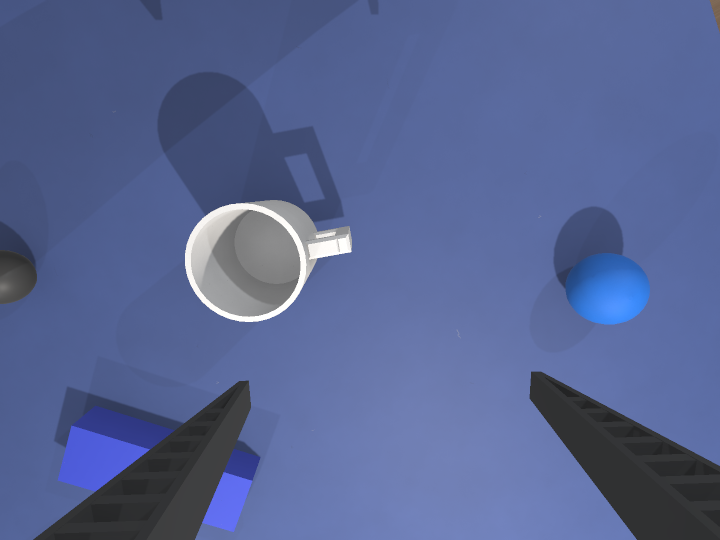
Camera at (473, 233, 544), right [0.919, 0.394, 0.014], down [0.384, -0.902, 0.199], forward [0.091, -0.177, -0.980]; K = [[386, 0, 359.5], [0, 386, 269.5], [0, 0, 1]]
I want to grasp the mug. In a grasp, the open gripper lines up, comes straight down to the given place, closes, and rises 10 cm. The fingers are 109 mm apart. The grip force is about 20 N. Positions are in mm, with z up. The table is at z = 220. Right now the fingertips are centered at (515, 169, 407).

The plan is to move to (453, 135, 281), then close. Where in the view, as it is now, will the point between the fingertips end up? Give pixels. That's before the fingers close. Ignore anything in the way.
(274, 310)

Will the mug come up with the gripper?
No

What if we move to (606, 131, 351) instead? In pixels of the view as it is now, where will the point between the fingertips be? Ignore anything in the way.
(499, 455)

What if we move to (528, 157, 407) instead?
(406, 427)

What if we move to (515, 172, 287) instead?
(376, 298)
